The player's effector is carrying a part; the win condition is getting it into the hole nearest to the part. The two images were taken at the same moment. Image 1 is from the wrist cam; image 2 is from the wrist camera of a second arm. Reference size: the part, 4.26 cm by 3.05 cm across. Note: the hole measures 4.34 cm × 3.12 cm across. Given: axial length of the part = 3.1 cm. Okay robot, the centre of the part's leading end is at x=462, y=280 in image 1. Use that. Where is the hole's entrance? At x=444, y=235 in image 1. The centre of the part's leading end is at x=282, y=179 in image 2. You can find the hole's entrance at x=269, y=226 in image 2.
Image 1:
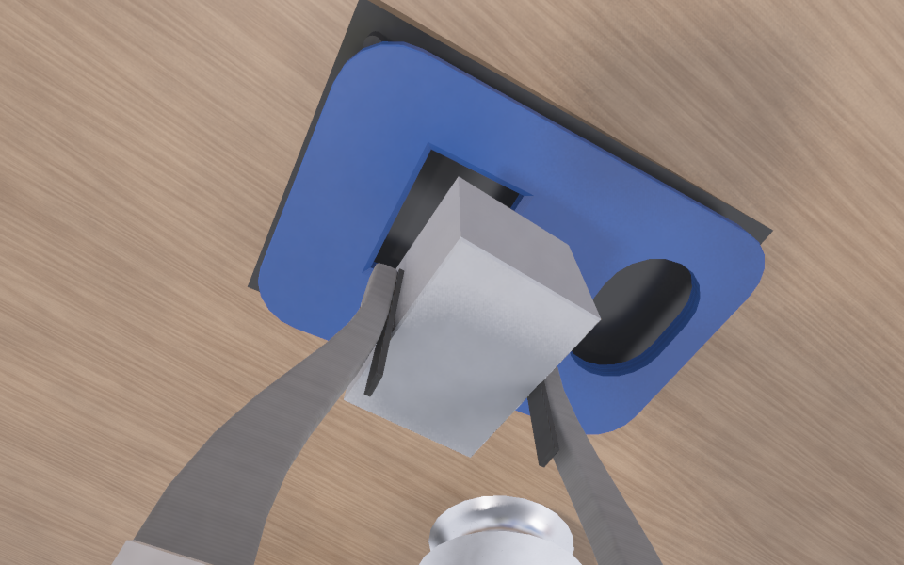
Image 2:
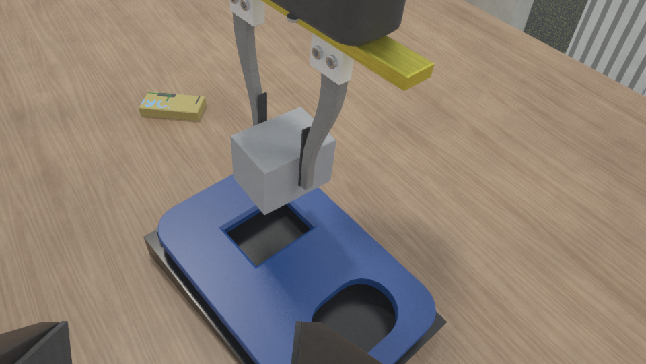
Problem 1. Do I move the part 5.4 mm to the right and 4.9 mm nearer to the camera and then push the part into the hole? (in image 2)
No. That move goes the wrong way. Roll the part 5° anticlockwise, as seen from its tail end. Move the part 5.4 mm to the left and 4.9 mm nearer to the camera. Then slide it straight in.
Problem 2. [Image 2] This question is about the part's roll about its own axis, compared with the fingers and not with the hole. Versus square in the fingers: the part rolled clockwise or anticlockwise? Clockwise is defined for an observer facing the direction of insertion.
Clockwise
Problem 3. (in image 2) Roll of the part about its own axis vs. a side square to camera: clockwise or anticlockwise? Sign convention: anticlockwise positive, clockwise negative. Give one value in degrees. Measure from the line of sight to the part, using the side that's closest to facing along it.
36
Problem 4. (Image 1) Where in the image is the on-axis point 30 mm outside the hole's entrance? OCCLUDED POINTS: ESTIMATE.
x=447, y=286
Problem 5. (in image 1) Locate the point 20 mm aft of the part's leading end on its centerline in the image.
x=464, y=328
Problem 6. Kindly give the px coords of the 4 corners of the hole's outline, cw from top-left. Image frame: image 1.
x=431, y=151, x=525, y=198, x=456, y=307, x=369, y=270
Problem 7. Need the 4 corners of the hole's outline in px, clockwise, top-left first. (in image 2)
x=223, y=228, x=281, y=192, x=314, y=225, x=256, y=264
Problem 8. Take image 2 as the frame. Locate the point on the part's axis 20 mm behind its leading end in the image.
x=283, y=153
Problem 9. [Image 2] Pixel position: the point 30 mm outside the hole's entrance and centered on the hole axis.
x=271, y=195
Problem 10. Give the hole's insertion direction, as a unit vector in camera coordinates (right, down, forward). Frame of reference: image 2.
[-0.11, 0.64, 0.76]
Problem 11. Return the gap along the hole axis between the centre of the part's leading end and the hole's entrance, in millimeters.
37.7
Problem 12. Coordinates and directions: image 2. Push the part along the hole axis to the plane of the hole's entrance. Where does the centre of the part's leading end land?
x=279, y=220
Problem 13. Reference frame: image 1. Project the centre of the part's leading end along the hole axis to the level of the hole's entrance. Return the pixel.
x=456, y=216
